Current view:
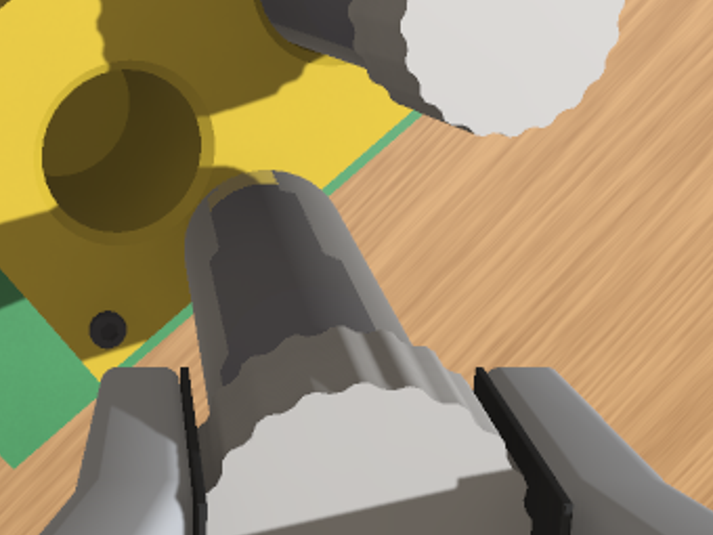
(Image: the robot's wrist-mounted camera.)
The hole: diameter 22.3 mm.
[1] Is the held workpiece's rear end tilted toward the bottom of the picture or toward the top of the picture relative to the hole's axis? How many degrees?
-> 1° down

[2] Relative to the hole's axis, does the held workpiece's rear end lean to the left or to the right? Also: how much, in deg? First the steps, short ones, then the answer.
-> Tip at (264, 245)
50 mm back along its center line: (318, 402)
If it were straight, that would be at (460, 387)
The difference has a component of 132.3 px to the left
At about 9.16 px/mm, that's 132.3 / 9.16 = 14.4 mm
Its rear end leans asin(14.4 / 50) = 17° that way, so its tip points to the right
Answer: 17° left

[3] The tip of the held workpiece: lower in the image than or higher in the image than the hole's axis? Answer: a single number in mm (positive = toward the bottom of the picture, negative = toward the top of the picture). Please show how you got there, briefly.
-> Tip at (264, 245), hole at (126, 154)
Gap along the axis ≈ 6.6 mm
Pushed straight in, it lands at (245, 232)
Its miss has a component of 87.4 px toward the bottom of the picture
Scale that way ≈ 7.16 px/mm
Offset = 87.4 / 7.16 = 12.2 mm
Answer: +12.2

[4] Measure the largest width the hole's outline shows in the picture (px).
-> 168

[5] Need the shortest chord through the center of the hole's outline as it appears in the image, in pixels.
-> 155

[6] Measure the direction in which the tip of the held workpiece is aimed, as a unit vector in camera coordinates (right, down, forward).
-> [0.00, -0.26, 0.96]

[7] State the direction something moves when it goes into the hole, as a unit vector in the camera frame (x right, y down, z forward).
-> [-0.29, -0.24, 0.93]

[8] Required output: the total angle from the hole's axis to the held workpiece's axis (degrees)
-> 17
